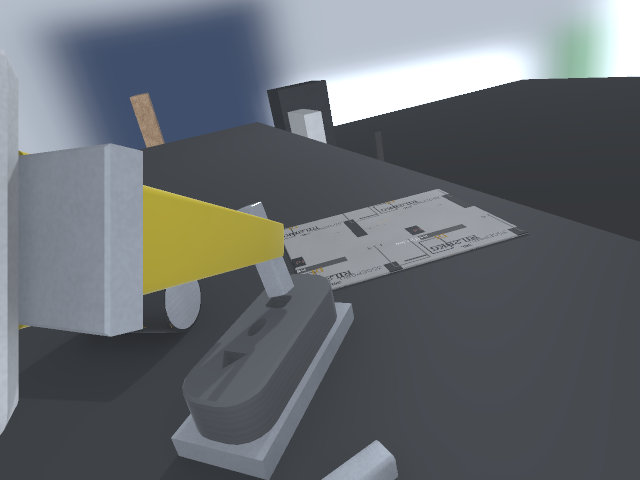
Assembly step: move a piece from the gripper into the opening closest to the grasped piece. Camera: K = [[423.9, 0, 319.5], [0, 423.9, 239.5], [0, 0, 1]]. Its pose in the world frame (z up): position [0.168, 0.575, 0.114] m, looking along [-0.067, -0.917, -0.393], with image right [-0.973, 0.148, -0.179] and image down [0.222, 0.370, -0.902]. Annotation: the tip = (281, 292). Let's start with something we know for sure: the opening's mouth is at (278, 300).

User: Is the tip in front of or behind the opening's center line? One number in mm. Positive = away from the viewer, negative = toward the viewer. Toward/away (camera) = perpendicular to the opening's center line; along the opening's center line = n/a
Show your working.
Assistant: Tip at (281, 292), opening at (278, 300)
Gap along the axis ≈ 5.5 mm
Pushed straight in, it lands at (284, 303)
Its miss has a component of 4.2 px toward the viewer
Scale that way ≈ 1.23 px/mm
Offset = 4.2 / 1.23 = 3.4 mm
=> -3.4

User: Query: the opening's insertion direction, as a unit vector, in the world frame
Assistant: [0.00, 0.00, -1.00]

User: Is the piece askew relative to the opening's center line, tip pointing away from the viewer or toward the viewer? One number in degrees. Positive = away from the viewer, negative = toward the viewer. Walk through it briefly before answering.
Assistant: If it were straight, the piece would be seen about 61° from end-on
It's seen about 75° from end-on
Its tail end leans 75 - 61 = 14° away from the viewer, so its tip points toward the viewer
=> -14

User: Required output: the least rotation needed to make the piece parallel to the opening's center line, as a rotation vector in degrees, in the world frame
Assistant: [-13, -8, 0]

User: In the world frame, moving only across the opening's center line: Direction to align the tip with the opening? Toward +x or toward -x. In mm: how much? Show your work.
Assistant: Move to the right ≈ -2.1 mm, along [-1.00, -0.06, 0.00]
Move away from the viewer ≈ 3.4 mm, along [0.06, -1.00, 0.00]
x: -2.1 × -1.0 + 3.4 × 0.06 = 2.3 mm
=> 2.3 mm +x

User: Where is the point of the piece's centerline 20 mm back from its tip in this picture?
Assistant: (263, 246)

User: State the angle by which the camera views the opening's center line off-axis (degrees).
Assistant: 60

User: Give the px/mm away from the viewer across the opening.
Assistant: 1.2

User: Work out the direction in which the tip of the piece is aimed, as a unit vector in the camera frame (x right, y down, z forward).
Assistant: [0.34, 0.92, 0.19]

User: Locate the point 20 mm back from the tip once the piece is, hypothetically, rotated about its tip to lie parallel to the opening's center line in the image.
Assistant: (270, 247)

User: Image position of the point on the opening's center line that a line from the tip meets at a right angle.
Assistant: (275, 289)
